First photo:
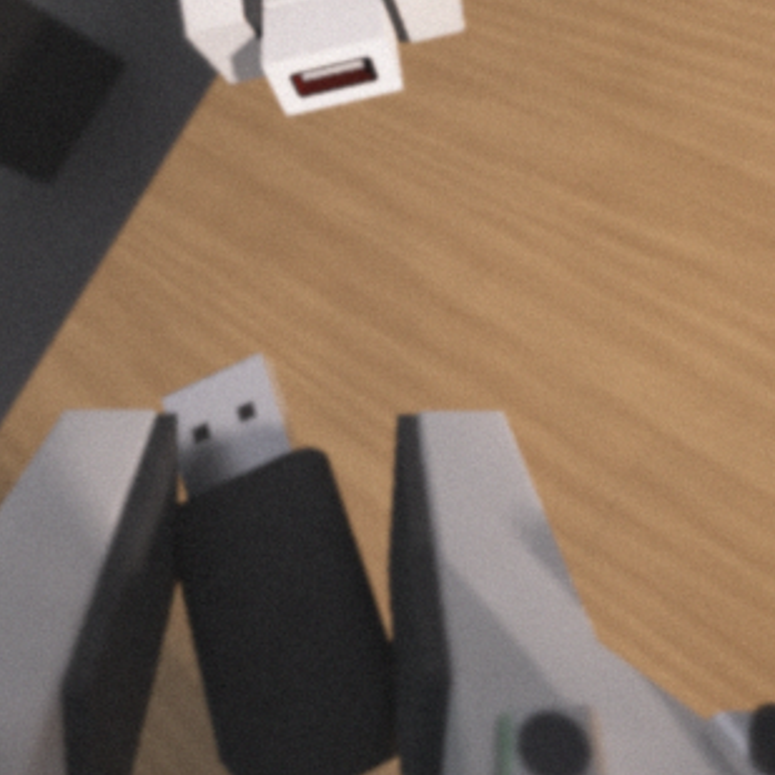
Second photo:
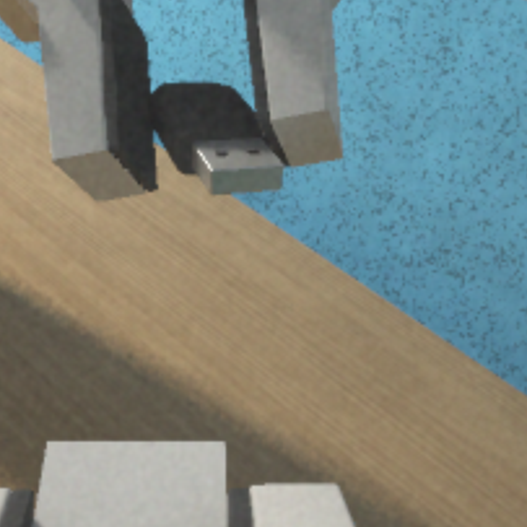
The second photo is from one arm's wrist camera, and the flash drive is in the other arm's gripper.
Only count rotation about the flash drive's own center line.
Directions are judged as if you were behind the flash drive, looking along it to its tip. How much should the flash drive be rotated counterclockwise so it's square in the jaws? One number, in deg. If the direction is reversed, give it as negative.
-17
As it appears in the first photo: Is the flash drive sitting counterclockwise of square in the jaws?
yes
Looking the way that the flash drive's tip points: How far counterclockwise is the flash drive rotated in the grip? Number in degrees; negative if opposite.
17
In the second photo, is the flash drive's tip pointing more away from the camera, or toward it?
toward
